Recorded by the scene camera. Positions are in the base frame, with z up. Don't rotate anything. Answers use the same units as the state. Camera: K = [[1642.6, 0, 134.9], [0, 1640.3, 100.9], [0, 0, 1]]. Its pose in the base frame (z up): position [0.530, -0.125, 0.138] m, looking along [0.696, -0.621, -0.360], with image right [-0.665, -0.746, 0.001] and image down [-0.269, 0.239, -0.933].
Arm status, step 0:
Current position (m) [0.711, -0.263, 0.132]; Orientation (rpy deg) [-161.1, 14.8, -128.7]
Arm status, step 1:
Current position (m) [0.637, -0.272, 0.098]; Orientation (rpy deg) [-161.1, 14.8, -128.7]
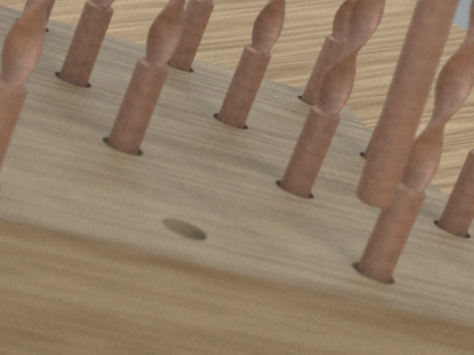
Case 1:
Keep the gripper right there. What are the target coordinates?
[0.637, -0.272, 0.098]
